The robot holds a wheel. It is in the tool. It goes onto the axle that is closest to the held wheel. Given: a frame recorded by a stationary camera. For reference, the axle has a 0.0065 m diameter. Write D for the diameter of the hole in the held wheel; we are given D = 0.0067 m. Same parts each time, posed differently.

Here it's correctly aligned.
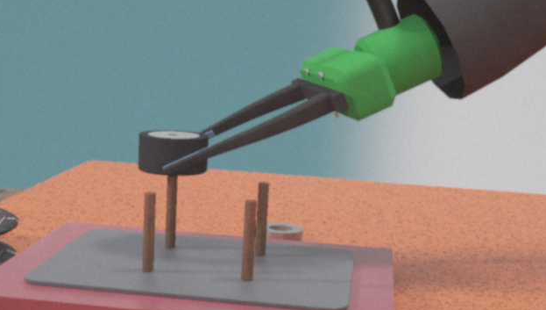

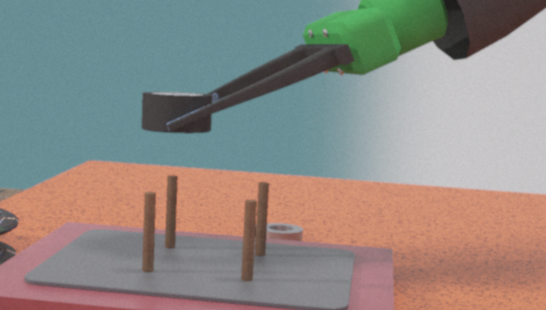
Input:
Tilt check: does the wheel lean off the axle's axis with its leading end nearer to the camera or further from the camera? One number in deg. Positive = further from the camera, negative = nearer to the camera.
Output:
-2
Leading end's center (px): (176, 130)
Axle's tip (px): (172, 175)
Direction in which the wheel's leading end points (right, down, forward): [-0.04, 0.99, 0.15]

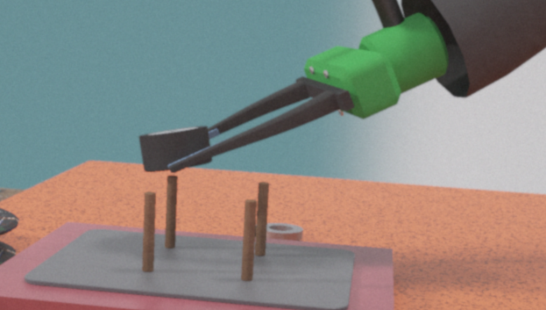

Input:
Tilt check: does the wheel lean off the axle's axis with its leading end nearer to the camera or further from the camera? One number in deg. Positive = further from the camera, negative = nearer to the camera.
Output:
-5
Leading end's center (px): (178, 166)
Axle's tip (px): (172, 175)
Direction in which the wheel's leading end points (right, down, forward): [0.14, 0.98, 0.12]

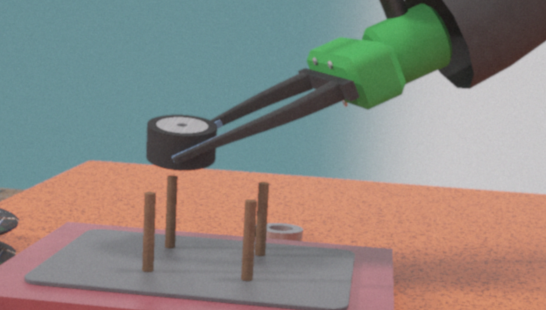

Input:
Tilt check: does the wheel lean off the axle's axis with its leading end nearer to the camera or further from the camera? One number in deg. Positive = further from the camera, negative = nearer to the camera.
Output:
10
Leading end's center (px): (180, 159)
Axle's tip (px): (172, 175)
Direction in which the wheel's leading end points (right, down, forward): [-0.06, 0.93, 0.37]

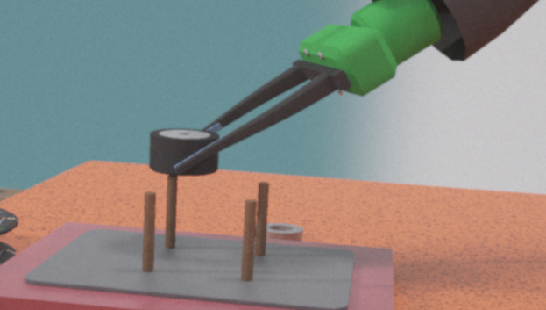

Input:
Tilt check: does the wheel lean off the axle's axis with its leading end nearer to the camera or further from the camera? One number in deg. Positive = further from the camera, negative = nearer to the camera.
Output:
2
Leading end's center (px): (183, 169)
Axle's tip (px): (172, 175)
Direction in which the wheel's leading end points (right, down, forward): [-0.04, 0.97, 0.23]
